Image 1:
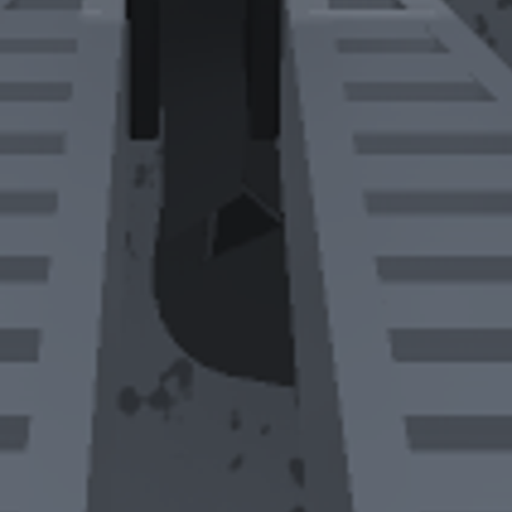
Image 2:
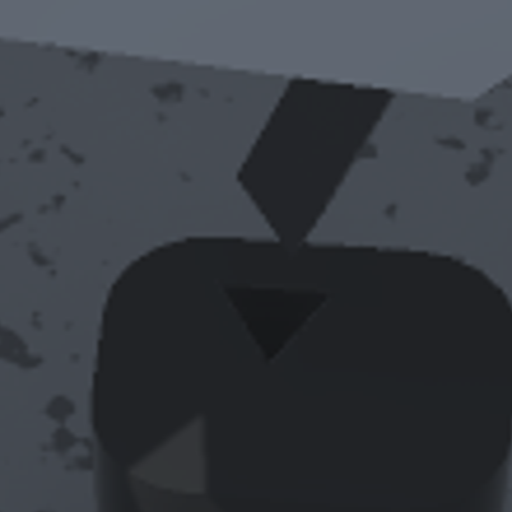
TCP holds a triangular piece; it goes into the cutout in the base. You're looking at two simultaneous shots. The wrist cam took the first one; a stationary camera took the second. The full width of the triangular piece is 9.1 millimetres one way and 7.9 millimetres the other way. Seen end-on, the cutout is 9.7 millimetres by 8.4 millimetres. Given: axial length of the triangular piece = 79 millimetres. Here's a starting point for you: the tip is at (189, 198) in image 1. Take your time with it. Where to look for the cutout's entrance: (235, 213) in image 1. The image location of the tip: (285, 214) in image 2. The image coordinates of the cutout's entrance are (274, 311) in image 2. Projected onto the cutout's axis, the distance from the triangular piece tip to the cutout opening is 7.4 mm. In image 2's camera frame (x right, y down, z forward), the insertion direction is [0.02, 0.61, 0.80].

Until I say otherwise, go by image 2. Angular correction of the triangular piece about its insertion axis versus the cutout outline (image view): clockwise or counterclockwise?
clockwise

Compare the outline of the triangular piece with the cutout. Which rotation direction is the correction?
Clockwise

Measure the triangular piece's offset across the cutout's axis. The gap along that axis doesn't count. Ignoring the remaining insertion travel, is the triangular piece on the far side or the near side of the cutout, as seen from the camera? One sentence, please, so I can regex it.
It is on the far side.

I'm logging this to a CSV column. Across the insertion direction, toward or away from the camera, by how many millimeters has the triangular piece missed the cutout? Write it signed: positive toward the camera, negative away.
-4.7

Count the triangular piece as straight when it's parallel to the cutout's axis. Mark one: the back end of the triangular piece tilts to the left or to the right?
right

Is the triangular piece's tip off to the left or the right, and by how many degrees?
The left, 20°
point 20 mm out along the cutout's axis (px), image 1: (231, 205)
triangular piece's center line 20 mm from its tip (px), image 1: (190, 107)
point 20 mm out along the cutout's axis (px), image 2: (278, 154)
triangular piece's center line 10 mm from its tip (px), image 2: (328, 141)
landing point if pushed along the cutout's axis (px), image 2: (283, 270)
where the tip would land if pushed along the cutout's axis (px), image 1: (193, 201)
